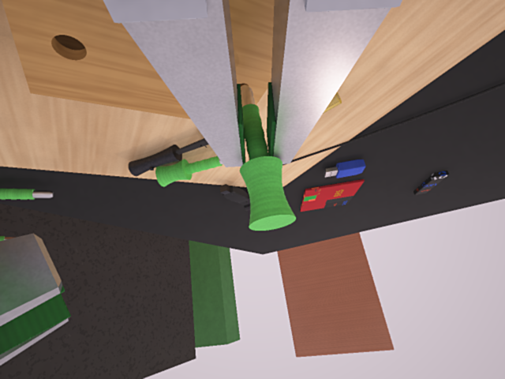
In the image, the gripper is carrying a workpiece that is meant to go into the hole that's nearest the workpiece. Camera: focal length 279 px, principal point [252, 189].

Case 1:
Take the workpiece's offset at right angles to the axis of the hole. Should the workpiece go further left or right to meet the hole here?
left

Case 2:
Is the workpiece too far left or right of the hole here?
right

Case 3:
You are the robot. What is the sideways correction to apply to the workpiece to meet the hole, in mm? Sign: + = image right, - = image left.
-1 mm

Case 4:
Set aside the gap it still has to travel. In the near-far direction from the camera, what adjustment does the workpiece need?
Move it farther from the camera.

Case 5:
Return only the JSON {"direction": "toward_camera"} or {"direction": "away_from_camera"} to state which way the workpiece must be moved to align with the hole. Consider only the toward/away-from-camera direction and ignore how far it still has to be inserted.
{"direction": "away_from_camera"}

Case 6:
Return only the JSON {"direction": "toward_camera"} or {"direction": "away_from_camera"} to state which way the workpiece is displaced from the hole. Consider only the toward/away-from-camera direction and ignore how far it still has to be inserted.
{"direction": "toward_camera"}
